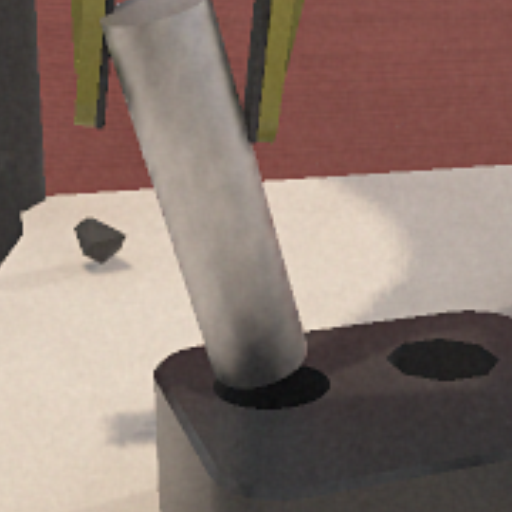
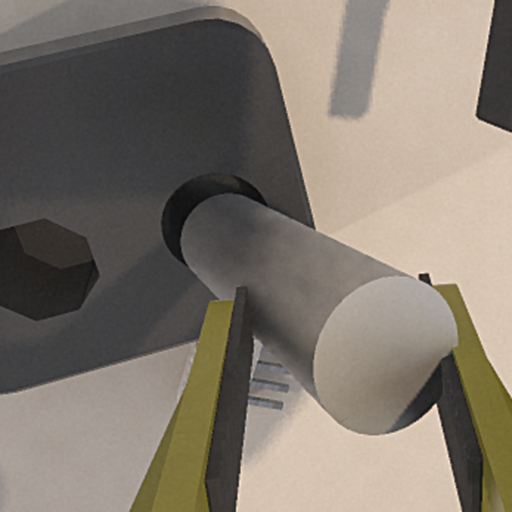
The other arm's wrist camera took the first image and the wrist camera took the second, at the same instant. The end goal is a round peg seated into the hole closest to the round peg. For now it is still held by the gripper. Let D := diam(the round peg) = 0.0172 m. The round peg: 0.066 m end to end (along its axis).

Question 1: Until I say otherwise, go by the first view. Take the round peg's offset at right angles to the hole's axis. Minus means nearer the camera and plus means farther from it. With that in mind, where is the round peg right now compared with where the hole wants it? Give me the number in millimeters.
+1.1 mm
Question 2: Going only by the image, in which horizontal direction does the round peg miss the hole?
Leftward
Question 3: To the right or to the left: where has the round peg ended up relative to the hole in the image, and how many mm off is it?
To the left, 1.9 mm
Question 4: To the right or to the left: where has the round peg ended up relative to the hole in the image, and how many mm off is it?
To the left, 1.9 mm
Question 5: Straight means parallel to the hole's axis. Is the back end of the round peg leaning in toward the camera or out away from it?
toward
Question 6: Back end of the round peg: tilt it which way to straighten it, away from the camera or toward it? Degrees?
Away from the camera, 11.8°
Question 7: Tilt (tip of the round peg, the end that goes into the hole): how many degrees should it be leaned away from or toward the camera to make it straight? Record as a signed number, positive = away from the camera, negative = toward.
-11.8°
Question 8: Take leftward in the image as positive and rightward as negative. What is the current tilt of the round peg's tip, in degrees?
-13.1°
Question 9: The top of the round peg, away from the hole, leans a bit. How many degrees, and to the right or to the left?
13.1° to the left
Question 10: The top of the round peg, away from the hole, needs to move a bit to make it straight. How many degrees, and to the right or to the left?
13.1° to the right
